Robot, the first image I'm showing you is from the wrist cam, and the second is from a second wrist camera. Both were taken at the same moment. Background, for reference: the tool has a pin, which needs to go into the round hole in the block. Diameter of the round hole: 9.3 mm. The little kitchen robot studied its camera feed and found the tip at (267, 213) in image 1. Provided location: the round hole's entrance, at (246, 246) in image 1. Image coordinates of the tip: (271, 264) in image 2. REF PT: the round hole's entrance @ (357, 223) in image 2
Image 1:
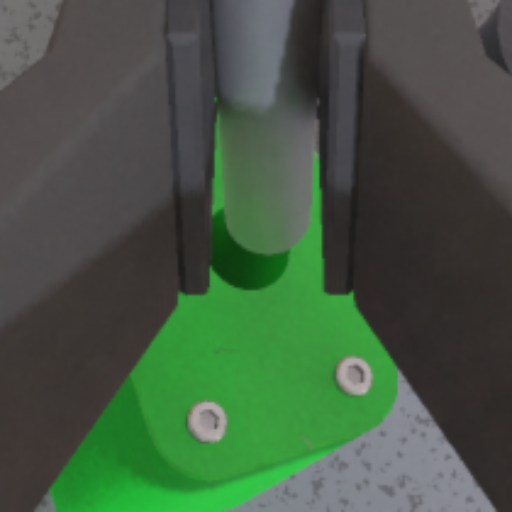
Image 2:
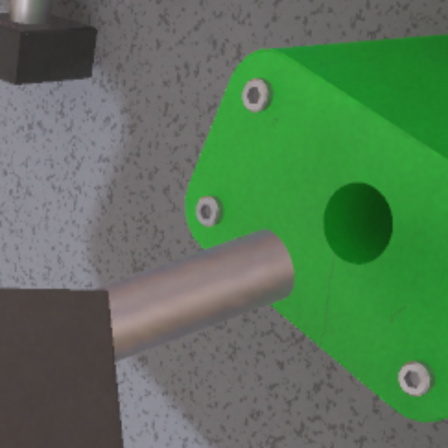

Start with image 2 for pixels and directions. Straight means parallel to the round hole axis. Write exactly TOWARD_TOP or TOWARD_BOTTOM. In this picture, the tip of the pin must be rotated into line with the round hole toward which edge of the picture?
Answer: TOWARD_BOTTOM
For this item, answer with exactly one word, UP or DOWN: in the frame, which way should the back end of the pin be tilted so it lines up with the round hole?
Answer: UP
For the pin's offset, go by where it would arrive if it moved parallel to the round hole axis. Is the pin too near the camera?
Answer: No
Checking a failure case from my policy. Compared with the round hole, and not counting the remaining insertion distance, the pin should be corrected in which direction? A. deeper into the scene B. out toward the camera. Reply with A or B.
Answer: B
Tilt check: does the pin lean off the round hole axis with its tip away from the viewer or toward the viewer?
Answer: Toward
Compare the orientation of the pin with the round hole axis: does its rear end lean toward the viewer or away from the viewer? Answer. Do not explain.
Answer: Away
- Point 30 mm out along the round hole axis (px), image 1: (360, 131)
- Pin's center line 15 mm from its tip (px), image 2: (150, 308)
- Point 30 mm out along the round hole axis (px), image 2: (163, 262)
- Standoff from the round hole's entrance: 13.1 mm
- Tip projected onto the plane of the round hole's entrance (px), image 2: (350, 247)
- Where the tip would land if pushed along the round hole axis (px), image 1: (224, 258)
